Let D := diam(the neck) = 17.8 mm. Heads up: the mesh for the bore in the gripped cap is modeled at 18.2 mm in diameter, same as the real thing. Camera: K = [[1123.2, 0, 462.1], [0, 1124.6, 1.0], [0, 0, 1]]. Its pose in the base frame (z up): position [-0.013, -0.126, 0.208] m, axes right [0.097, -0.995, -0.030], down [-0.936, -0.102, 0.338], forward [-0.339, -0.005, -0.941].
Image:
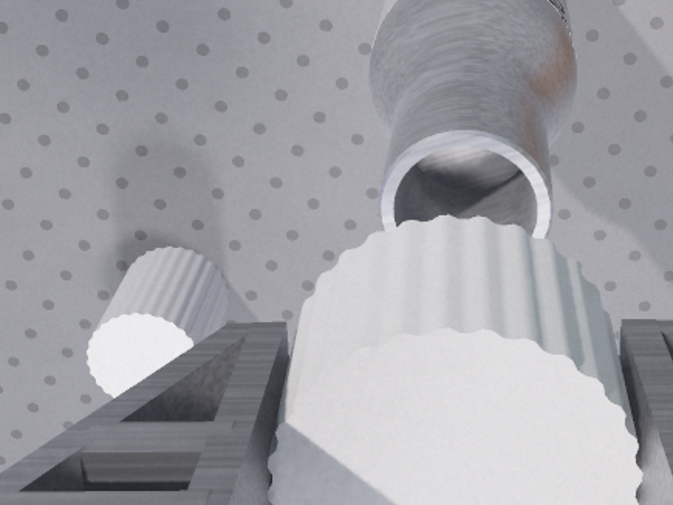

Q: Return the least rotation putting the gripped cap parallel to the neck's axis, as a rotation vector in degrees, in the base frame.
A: [-2, 0, 0]
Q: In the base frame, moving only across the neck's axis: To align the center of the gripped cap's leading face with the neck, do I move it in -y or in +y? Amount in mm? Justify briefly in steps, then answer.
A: Move right ≈ 0.3 mm, along [0.05, -1.00, 0.00]
Move away from the camera ≈ 5.0 mm, along [-1.00, -0.05, 0.00]
y: 0.3 × -1.0 + 5.0 × -0.05 = -0.6 mm
Final answer: -y, 0.6 mm
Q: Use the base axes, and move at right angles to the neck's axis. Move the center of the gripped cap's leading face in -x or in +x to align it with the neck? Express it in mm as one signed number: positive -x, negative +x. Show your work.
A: Move right ≈ 0.3 mm, along [0.05, -1.00, 0.00]
Move away from the camera ≈ 5.0 mm, along [-1.00, -0.05, 0.00]
x: 0.3 × 0.05 + 5.0 × -1.0 = -5.0 mm
Final answer: 5.0
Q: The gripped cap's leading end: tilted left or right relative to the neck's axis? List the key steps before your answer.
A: Leading end at (454,355)
10 mm back along its center line: (454,451)
If it were straight, that would be at (448,451)
The difference has a component of 6.0 px right
At about 15.12 px/mm, that's 6.0 / 15.12 = 0.4 mm
Its back end leans asin(0.4 / 10) = 2° that way, so its leading end points left
Final answer: Left
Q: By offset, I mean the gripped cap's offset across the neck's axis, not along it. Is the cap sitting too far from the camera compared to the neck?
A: No
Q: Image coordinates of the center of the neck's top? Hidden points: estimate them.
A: (465,211)
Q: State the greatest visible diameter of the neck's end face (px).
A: 176 px
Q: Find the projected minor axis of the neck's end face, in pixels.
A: 154 px
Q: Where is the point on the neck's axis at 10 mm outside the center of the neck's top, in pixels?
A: (462,267)
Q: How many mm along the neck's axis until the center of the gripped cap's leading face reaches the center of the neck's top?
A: 29.3 mm
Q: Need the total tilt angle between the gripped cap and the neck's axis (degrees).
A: 2°
